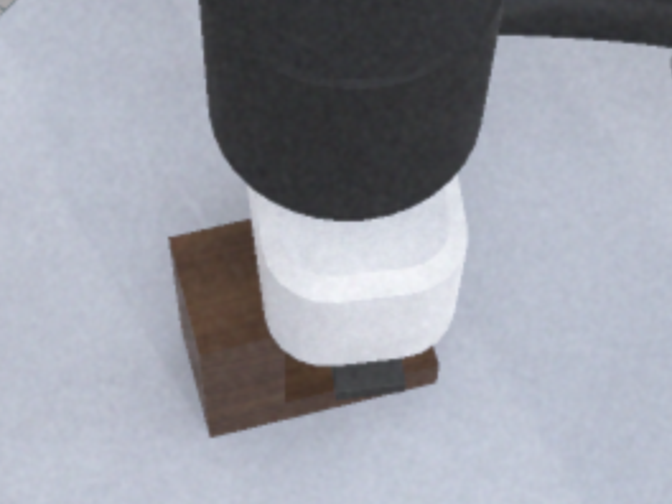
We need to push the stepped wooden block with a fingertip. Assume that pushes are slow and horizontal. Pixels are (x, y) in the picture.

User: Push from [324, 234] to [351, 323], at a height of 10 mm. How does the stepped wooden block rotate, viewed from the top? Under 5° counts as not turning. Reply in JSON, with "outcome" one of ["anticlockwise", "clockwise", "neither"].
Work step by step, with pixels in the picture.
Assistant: In the picture, it goes mostly down.
The center of mass is at [266, 334]. Projected to the push's height, it's at [267, 353].
The push's line passes right of the center of mass.
Pushing down, right of the center of mass, turns it clockwise.
Answer: {"outcome": "clockwise"}
